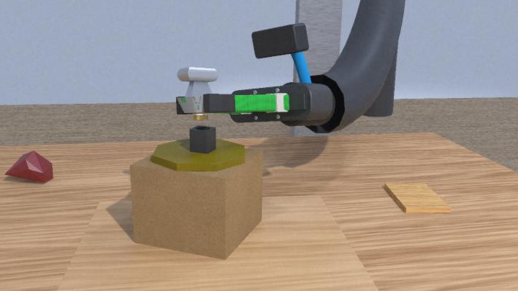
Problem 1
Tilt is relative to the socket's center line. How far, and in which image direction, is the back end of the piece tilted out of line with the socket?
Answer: 2° to the left

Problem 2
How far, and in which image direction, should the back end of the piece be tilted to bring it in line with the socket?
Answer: 2° to the right

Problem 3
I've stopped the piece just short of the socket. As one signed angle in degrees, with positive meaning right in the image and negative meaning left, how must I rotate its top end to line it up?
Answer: 2°

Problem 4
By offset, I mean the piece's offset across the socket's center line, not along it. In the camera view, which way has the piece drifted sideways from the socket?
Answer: To the left

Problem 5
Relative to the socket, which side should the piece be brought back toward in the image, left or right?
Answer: Right

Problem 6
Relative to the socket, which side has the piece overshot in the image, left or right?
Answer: Left

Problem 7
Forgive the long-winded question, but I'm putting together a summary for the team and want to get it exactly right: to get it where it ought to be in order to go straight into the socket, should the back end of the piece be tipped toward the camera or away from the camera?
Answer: Toward
